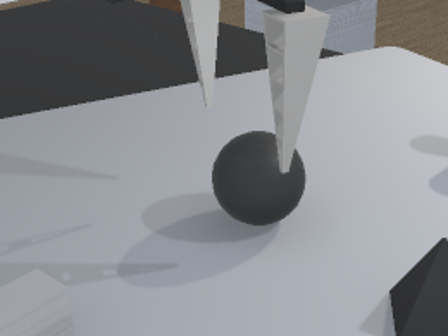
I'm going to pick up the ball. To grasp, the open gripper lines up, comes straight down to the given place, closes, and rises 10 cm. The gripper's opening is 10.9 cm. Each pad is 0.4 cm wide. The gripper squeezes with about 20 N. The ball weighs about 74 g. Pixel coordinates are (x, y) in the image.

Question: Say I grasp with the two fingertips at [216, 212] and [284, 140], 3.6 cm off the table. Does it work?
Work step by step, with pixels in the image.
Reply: Way in: clear.
The fingers overlap it by 2.5 cm from their tips.
Width at the pads: 5.9 cm
Once gripped, the pads press on it about 10° from head-on.
Weight: about 74 g
Center of mass: [258, 178], 0.1 cm horizontally from the middle of where it's gripped
The pads can hold that.
Answer: Yes
